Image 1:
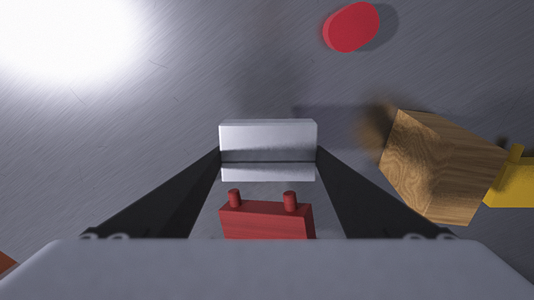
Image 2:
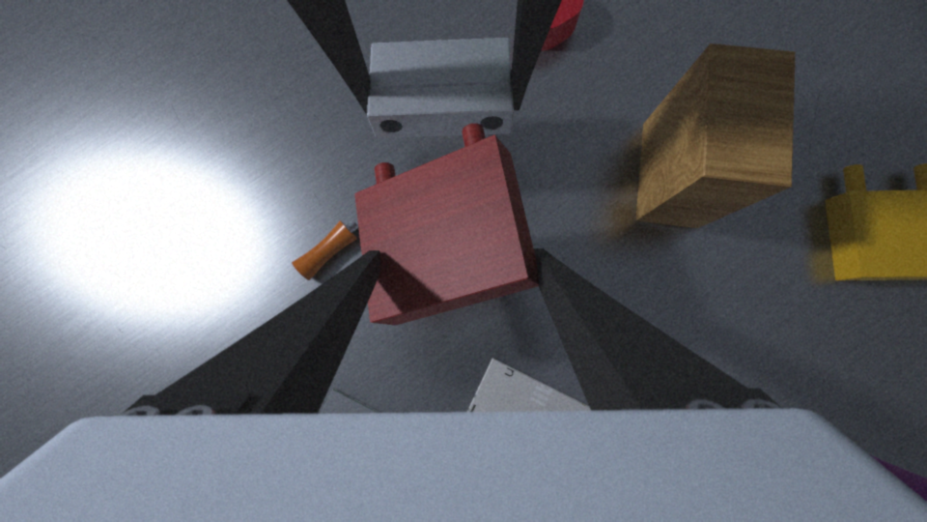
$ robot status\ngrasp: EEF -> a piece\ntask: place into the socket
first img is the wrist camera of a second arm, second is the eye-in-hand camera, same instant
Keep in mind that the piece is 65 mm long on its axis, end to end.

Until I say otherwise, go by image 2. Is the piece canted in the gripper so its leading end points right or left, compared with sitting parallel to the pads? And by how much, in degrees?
left, 10°
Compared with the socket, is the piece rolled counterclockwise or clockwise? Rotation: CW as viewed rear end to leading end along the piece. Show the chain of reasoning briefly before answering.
Across its leading end, its midline runs from [376, 170] to [481, 124]
Matched to the socket, that would run from [365, 159] to [486, 137]
So it's rolled about 24° counterclockwise
=> counterclockwise
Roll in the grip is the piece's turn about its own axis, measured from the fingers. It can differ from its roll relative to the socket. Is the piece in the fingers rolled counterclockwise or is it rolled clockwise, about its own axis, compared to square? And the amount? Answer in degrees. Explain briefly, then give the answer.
Across its leading end, its midline runs from [376, 170] to [481, 124]
Square in the fingers, that would run from [365, 158] to [486, 138]
So it's rolled about 26° counterclockwise
=> counterclockwise, 26°
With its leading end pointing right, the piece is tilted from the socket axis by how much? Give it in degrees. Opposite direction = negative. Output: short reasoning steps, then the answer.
Leading end at [426, 148]
50 mm back along its center line: [447, 265]
If it were straight, that would be at [424, 267]
The difference has a component of 22.4 px right
At about 2.7 px/mm, that's 22.4 / 2.7 = 8.3 mm
Its rear end leans asin(8.3 / 50) = 10° that way, so its leading end points left
=> -10
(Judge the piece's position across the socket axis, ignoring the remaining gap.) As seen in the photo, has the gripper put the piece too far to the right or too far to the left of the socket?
It has put it too far to the left.
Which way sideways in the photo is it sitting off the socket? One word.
left
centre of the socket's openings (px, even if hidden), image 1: [268, 176]
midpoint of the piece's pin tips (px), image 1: [259, 191]
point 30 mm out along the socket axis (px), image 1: [269, 217]
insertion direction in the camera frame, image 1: [-0.01, -0.96, -0.27]
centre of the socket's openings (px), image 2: [441, 125]
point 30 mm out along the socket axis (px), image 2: [441, 191]
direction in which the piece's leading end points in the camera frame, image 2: [-0.18, -0.94, 0.29]
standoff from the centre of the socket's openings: 10.6 mm
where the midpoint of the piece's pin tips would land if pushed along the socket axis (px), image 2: [426, 125]
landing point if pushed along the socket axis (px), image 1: [259, 176]
